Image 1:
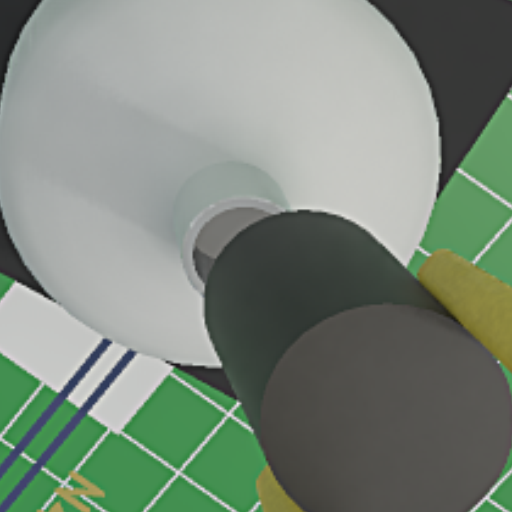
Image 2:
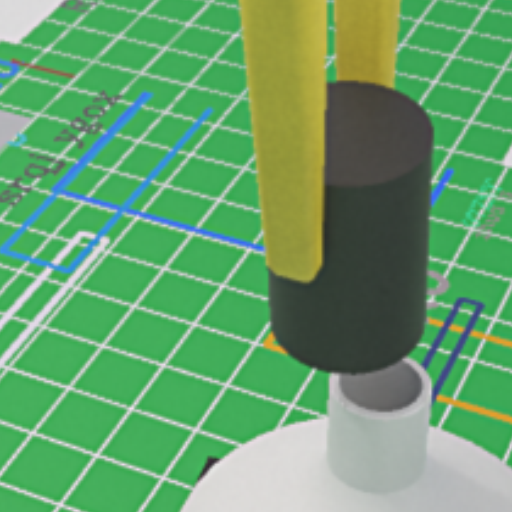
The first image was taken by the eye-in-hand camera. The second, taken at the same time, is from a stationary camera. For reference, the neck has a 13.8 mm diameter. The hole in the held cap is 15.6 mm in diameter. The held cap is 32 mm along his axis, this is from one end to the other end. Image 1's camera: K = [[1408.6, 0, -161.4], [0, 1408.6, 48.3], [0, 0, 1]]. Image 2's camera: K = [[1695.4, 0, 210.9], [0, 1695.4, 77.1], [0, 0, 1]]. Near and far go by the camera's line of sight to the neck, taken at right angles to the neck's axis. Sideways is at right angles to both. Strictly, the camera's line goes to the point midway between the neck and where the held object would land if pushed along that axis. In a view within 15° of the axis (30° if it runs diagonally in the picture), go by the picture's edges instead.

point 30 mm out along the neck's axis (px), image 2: [392, 202]
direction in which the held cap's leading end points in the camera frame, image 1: [0.10, -0.14, 0.99]

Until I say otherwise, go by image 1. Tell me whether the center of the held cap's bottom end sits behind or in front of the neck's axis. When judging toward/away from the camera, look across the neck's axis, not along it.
behind

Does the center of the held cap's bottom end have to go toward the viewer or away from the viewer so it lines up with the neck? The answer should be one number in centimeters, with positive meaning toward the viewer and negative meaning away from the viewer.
0.30
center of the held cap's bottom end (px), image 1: [302, 304]
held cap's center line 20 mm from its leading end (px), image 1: [350, 372]
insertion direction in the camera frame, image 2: [0.00, 0.85, 0.53]
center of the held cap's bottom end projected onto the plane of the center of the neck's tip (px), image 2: [344, 380]

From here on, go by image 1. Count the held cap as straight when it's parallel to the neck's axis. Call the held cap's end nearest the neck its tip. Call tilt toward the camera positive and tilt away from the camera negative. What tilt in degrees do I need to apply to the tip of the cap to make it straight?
+3°
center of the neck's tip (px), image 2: [380, 382]
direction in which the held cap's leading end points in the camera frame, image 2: [0.04, 0.80, 0.60]
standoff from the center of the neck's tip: 1.07 cm
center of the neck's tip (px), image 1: [244, 254]
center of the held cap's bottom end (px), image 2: [347, 319]

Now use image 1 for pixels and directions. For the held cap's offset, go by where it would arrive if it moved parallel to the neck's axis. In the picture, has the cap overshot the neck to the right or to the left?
It has overshot to the right.

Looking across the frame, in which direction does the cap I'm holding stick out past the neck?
To the right.
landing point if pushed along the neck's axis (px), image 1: [286, 267]
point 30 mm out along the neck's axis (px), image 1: [284, 369]
